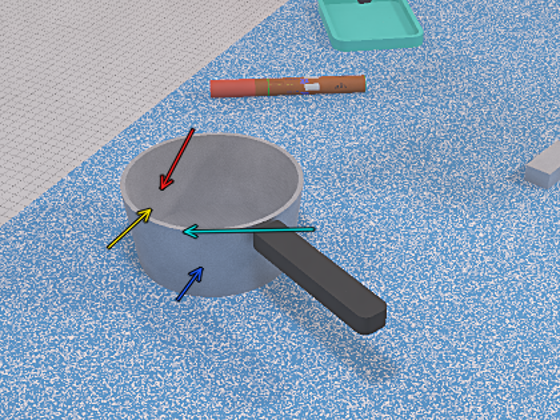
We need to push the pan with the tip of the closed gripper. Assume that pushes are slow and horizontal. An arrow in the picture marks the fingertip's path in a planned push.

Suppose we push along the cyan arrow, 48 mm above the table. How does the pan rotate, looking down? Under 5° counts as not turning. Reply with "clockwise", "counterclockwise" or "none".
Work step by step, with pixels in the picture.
The push goes from [313, 229] to [185, 231].
In the picture, it goes mostly left.
The center of mass is at [220, 227]. Projected to the push's height, it's at [219, 199].
The push's line passes below the center of mass.
Pushing left, below the center of mass, turns it clockwise.
Answer: clockwise
